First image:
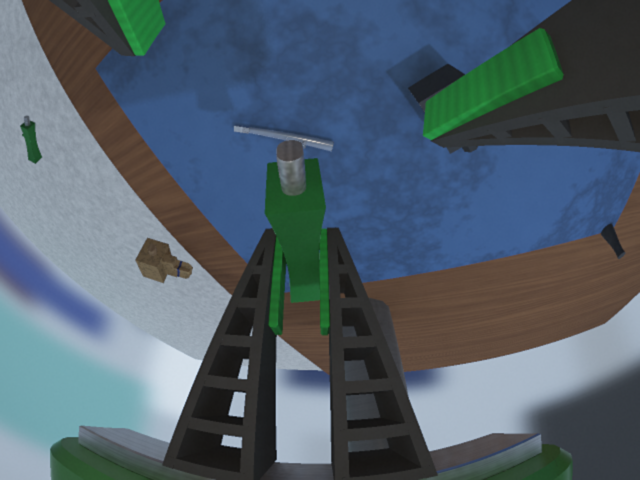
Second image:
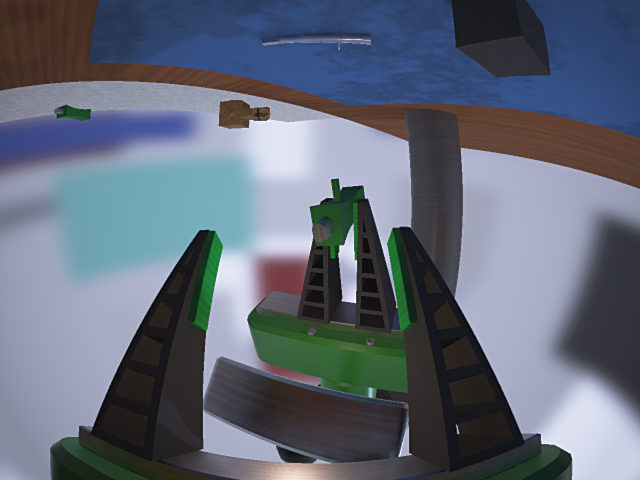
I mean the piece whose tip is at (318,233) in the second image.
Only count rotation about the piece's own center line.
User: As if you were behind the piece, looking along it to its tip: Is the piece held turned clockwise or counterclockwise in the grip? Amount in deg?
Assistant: Clockwise, 5 degrees

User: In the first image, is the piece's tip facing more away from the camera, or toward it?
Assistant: Toward

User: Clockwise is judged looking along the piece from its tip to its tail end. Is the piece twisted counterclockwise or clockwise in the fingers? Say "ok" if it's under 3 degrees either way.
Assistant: Counterclockwise

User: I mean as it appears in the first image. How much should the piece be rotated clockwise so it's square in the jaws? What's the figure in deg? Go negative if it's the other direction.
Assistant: 5
